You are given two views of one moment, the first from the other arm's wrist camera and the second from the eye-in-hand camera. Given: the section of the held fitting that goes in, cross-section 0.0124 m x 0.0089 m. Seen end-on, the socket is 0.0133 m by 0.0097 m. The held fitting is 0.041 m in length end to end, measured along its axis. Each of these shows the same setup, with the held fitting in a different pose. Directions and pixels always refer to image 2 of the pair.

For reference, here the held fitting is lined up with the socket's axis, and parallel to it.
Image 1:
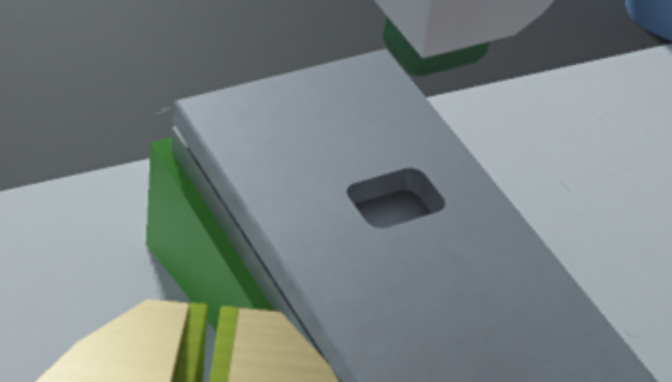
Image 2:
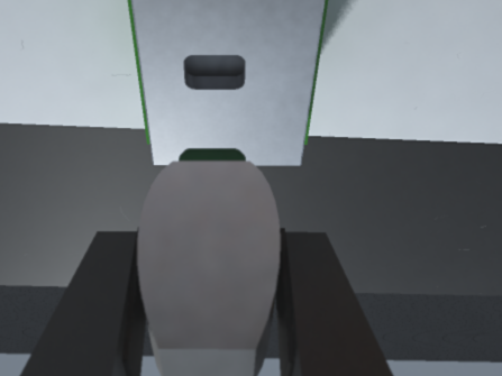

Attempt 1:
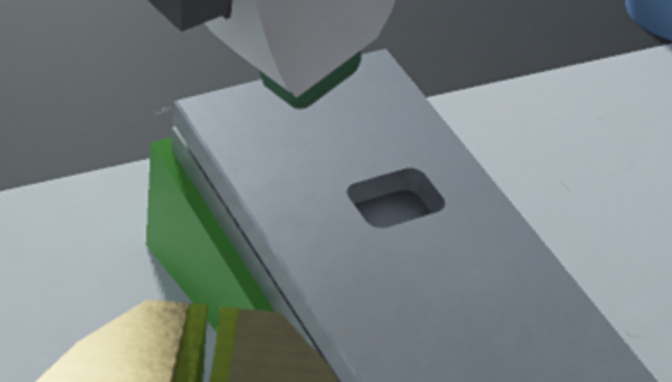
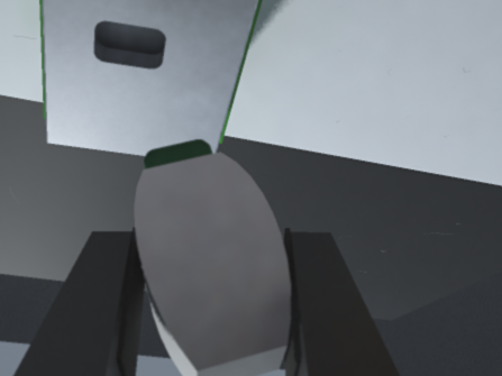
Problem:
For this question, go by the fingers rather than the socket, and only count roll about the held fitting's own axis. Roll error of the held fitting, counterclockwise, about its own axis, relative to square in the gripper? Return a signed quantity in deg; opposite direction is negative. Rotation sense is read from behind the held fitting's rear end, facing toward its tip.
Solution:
-1.3
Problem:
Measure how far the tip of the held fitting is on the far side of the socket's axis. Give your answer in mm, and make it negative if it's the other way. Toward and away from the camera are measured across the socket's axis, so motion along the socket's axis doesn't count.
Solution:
9.9
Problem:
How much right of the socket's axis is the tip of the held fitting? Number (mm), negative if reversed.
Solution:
11.0
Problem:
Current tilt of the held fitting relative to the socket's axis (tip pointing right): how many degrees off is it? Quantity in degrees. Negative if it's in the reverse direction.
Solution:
-17.8

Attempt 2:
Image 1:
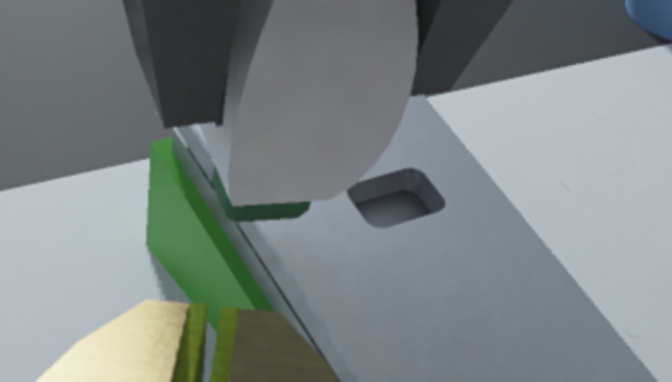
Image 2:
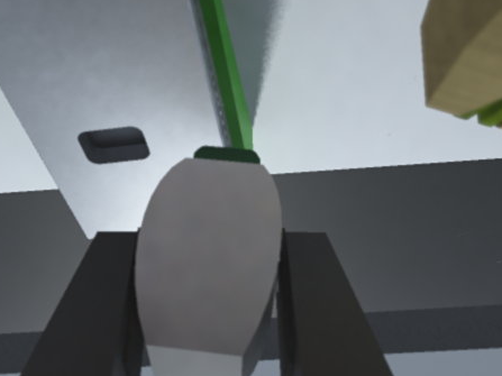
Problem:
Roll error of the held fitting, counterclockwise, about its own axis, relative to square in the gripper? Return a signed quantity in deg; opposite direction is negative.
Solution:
0.1
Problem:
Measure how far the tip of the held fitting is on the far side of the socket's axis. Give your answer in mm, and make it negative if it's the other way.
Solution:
-5.6
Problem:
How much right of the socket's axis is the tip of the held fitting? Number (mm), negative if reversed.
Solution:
22.1
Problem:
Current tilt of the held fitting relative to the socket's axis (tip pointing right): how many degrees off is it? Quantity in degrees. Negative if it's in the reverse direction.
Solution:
6.4

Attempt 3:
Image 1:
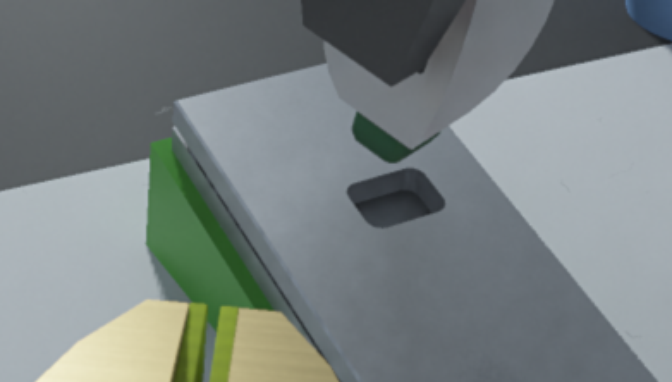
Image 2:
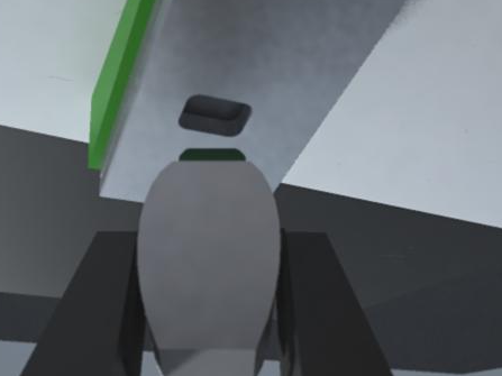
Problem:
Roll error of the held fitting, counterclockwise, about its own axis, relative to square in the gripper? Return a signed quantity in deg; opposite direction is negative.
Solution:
0.0
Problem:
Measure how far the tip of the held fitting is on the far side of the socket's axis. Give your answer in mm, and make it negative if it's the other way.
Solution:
3.4
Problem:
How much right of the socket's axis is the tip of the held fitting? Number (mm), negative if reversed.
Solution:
-1.5
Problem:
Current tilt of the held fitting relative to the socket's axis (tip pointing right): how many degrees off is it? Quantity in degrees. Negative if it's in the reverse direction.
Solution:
5.4

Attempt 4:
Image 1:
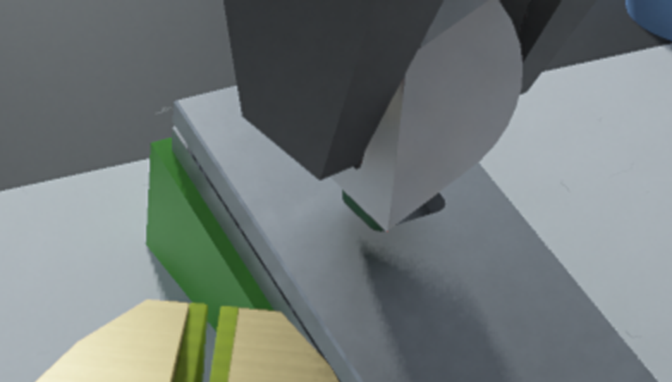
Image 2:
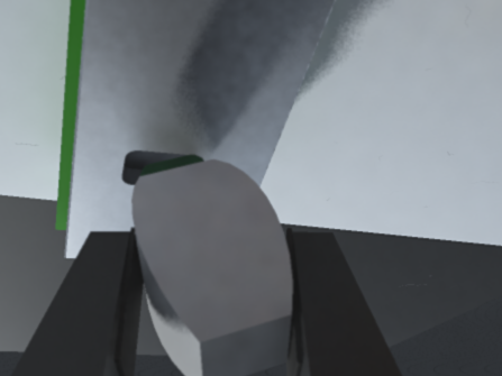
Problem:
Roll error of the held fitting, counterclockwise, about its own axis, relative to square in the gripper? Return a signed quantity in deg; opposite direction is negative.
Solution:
1.2
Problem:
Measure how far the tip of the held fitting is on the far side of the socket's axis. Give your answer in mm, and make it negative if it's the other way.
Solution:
-0.8
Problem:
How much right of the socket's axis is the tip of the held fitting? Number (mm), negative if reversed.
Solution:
2.7
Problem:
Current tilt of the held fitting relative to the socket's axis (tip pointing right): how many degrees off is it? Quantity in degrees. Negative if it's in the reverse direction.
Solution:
-12.6

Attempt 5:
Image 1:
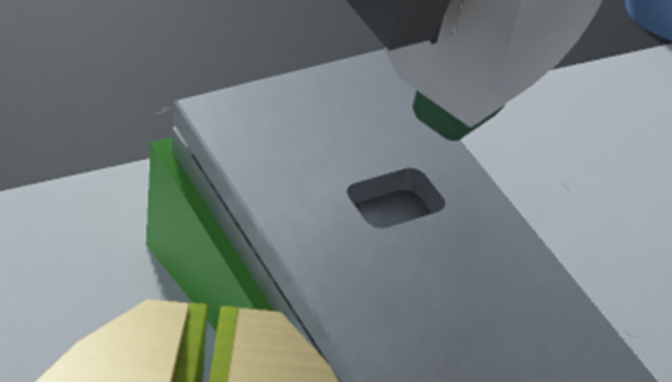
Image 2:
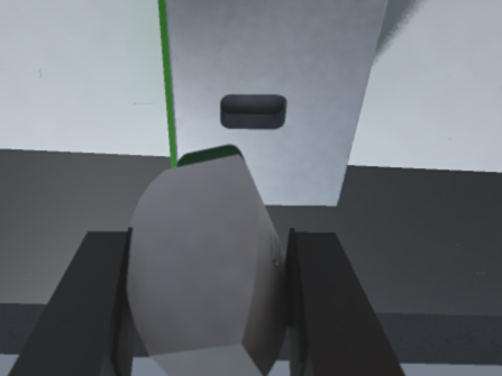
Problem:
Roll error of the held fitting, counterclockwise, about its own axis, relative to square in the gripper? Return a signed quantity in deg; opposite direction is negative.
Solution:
17.6
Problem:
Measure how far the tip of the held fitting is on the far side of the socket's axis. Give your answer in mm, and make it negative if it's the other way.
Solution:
0.7
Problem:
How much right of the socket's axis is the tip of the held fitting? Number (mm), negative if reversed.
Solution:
-7.8
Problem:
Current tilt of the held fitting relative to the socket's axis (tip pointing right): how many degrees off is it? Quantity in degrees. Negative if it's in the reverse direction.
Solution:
0.0
